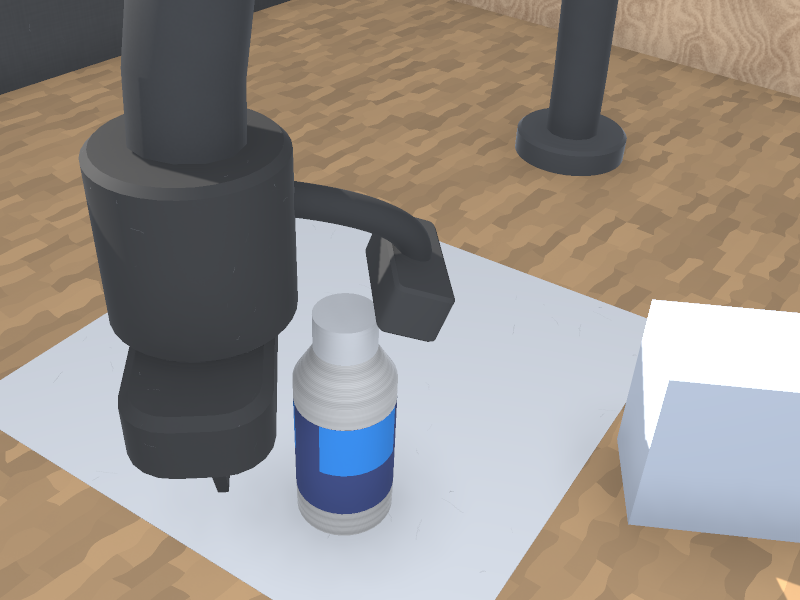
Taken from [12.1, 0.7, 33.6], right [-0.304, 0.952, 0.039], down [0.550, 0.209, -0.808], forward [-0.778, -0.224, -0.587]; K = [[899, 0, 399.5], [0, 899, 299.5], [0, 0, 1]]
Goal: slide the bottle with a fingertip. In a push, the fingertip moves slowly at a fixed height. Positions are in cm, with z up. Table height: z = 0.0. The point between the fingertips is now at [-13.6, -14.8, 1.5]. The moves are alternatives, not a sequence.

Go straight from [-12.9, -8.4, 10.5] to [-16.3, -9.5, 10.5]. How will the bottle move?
It starts to tip over.

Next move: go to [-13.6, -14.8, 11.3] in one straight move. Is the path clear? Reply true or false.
true
